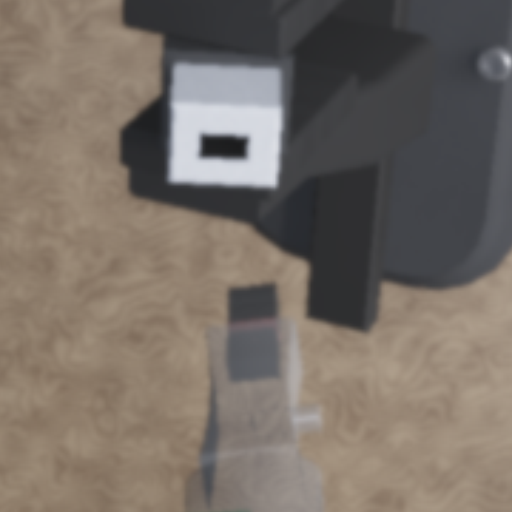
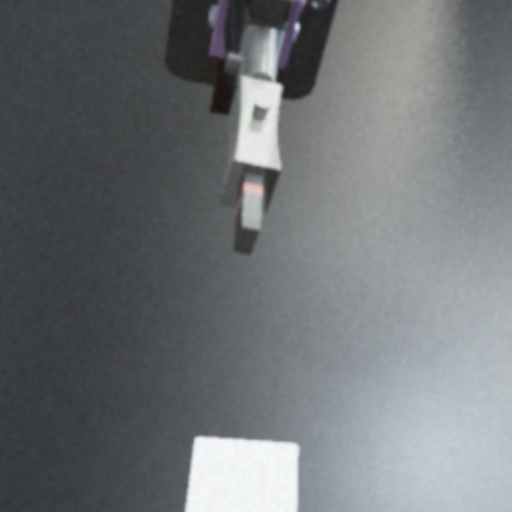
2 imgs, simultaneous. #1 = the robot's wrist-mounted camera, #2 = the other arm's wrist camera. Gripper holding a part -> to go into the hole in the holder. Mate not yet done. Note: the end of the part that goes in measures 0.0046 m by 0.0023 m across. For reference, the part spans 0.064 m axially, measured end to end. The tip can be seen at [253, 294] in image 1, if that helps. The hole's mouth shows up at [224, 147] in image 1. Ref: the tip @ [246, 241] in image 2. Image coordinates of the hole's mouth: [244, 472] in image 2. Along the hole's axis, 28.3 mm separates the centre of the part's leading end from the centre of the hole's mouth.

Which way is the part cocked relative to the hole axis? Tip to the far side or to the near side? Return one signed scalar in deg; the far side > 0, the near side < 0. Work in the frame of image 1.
-1.3
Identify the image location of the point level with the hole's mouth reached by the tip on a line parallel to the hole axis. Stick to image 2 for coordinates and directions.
[227, 452]
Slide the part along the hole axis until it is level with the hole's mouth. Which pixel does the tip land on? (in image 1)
[253, 162]
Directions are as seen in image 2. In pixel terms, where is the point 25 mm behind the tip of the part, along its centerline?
[253, 119]
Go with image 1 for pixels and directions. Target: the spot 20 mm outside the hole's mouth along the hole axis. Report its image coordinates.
[221, 235]
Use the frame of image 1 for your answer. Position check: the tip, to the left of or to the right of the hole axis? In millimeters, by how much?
Right, 3.2 mm
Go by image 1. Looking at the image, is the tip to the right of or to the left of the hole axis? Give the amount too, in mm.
Right, 3.2 mm
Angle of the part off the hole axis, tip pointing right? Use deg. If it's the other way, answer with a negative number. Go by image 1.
0.3
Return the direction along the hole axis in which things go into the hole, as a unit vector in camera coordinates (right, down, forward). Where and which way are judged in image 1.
[0.02, -0.47, 0.88]
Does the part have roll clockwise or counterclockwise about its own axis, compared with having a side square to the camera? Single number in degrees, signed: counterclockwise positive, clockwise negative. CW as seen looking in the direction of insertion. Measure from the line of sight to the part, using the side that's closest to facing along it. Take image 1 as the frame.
8.3
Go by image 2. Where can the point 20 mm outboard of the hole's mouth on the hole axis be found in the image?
[255, 312]
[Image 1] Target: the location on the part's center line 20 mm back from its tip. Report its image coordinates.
[253, 415]
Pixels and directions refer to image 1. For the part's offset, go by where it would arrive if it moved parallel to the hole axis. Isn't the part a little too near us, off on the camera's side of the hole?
No
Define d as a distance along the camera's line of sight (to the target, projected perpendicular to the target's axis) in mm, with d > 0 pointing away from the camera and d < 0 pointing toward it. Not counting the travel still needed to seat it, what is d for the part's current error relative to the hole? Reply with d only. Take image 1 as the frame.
1.8
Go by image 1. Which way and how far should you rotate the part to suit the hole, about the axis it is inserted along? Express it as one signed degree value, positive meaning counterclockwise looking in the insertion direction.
-11.3°
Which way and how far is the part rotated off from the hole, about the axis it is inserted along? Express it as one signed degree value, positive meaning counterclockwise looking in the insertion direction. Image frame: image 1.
+11.3°
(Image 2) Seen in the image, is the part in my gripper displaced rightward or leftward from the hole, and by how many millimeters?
Leftward, 1.7 mm
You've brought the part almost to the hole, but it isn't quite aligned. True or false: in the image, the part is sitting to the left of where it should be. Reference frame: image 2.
True
